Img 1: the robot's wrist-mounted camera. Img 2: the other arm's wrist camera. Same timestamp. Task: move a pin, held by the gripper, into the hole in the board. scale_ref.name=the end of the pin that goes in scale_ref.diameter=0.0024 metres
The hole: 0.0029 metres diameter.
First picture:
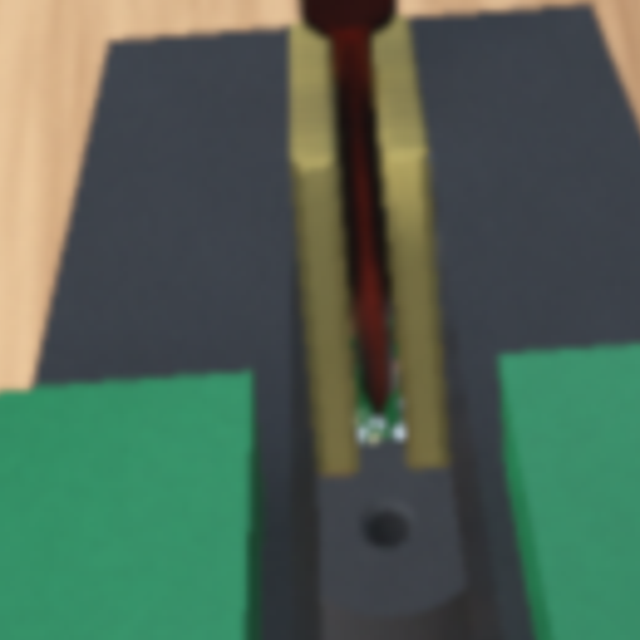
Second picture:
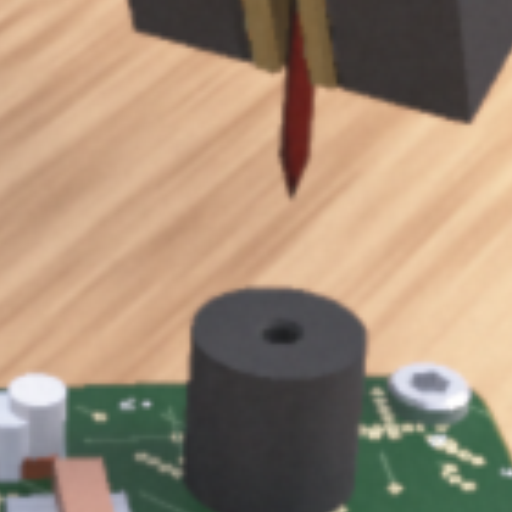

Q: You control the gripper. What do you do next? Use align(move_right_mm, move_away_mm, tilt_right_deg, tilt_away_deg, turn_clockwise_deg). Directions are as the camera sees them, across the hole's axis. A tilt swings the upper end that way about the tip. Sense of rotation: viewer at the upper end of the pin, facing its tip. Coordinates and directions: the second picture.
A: align(-0.1, -0.1, 0, 0, 0)
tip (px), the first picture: (379, 418)
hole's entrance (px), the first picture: (388, 524)
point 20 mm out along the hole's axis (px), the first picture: (373, 332)
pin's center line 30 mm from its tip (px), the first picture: (353, 78)
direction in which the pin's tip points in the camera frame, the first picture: [0.08, 0.75, 0.66]
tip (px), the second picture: (291, 198)
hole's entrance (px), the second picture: (279, 331)
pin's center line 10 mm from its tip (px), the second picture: (300, 80)
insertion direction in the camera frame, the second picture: [-0.04, 0.91, 0.42]
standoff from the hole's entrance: 11.6 mm
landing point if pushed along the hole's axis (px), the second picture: (280, 331)
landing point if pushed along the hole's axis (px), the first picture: (387, 525)
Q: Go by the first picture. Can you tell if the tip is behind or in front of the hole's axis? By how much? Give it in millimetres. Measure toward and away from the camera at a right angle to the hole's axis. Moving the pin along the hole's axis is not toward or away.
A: in front, 0.1 mm
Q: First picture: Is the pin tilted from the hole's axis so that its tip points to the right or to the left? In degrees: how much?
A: 0°
